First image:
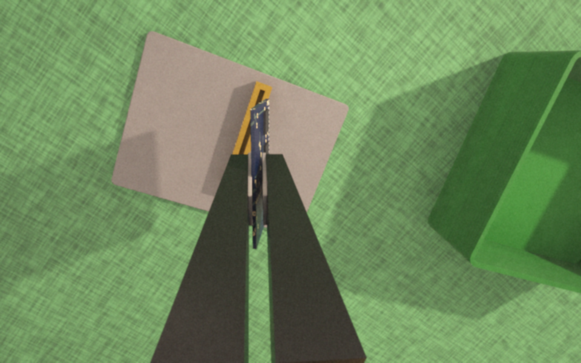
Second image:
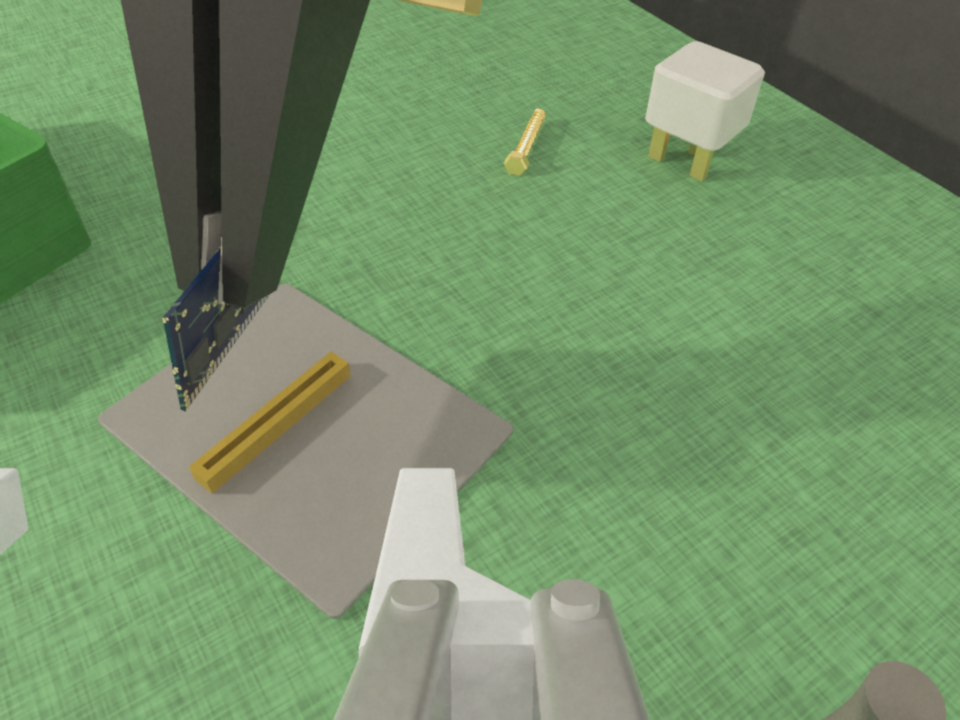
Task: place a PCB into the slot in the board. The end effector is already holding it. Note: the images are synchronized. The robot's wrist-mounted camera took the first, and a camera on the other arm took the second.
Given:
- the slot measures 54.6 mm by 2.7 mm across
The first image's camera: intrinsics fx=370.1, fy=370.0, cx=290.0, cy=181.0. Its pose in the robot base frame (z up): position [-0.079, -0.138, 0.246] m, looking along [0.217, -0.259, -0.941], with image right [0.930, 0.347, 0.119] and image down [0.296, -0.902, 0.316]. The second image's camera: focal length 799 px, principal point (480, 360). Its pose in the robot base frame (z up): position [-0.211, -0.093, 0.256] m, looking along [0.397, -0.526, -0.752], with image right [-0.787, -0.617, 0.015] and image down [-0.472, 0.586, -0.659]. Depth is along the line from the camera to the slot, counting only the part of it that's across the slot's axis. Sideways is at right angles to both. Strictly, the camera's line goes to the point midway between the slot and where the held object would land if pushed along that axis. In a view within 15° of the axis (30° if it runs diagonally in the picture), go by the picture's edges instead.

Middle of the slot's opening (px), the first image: (245, 139)
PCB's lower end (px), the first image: (267, 156)
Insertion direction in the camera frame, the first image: [-0.12, -0.32, 0.94]
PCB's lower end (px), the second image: (232, 343)
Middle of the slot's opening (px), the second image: (273, 411)
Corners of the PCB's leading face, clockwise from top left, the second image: (271, 285), (275, 287), (187, 410), (181, 408)
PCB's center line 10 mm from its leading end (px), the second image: (230, 322)
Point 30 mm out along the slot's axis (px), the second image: (254, 348)
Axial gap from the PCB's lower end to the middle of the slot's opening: 26.0 mm
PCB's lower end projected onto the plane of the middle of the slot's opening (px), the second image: (249, 397)
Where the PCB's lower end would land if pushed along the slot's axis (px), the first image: (264, 144)
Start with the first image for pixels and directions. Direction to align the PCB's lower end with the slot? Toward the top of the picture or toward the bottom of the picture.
Up
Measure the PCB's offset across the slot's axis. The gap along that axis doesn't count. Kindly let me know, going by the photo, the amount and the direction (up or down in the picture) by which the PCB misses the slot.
Down, 2.8 mm
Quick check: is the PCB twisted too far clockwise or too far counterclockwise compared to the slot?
counterclockwise
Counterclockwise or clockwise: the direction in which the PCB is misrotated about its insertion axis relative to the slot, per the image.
counterclockwise
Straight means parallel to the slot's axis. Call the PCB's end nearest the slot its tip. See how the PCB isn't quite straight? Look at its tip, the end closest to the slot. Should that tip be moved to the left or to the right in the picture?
Left
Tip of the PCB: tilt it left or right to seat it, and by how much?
Left by 11°
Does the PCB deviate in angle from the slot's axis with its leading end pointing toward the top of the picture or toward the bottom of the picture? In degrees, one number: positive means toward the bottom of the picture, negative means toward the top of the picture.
1
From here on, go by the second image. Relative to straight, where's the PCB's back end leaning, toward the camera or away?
It's leaning toward the camera.
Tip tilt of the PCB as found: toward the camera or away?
As found, the tip is tilted 8° away from the camera.
